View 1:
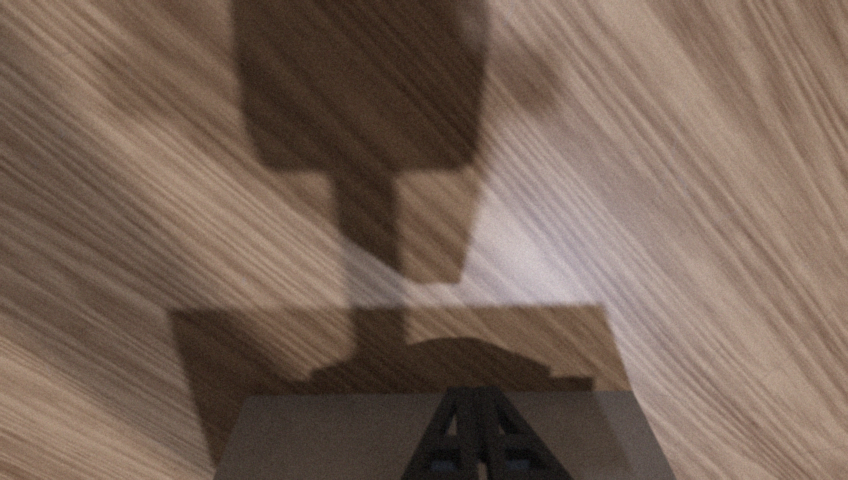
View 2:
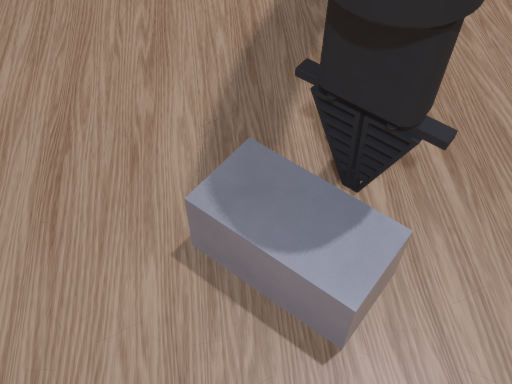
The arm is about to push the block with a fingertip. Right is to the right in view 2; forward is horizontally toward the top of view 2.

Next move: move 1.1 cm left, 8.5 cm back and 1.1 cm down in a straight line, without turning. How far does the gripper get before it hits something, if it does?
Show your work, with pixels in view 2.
Path of the gripper's tip: (351, 186) to (344, 326)
Height above the table: 2.4 cm to 1.3 cm
After 2.2 cm, a finger hits the block at (365, 204).
Answer: About 2.2 cm
